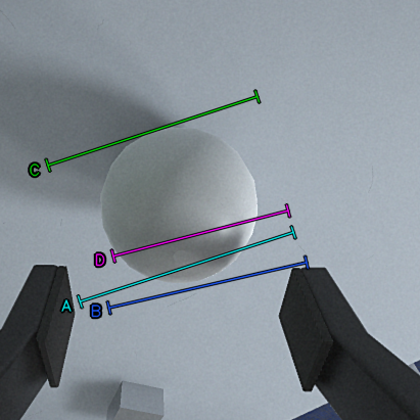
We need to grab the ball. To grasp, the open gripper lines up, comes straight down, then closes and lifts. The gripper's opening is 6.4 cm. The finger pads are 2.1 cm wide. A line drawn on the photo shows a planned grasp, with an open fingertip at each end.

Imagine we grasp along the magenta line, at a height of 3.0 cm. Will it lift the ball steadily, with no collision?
Yes.
